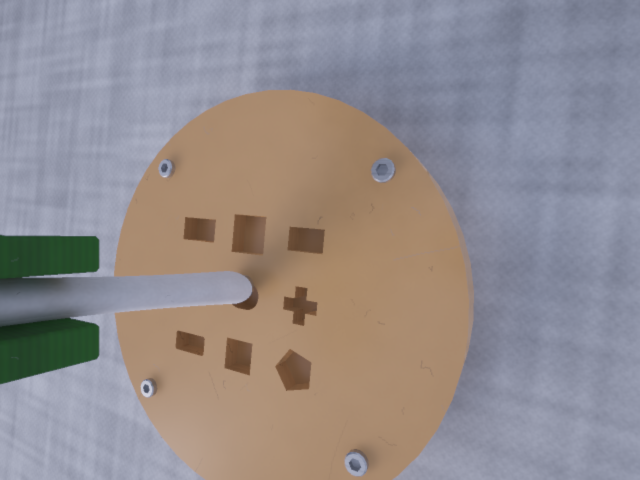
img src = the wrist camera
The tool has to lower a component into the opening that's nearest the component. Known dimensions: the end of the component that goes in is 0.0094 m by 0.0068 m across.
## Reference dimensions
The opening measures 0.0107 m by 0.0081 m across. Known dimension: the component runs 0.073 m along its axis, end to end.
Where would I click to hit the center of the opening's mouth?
(243, 295)
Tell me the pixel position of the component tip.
(242, 286)
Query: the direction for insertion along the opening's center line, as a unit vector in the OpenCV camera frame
[0.43, 0.02, 0.90]
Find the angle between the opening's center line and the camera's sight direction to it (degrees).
37.4°
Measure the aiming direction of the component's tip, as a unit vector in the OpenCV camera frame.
[0.52, 0.06, 0.85]
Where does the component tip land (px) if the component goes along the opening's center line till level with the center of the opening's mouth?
(244, 286)
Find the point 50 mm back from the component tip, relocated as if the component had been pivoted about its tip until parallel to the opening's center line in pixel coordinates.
(65, 311)
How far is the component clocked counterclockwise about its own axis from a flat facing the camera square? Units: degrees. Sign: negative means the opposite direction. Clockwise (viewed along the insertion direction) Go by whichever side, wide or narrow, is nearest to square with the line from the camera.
-6.3
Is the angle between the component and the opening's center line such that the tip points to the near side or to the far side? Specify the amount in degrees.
Near side, 5.6°
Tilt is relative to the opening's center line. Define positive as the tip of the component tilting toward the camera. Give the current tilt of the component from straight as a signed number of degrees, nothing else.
5.6
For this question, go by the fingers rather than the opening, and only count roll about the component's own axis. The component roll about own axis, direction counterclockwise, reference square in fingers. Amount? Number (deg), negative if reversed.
0.0
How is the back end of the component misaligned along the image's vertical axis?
Tilted up
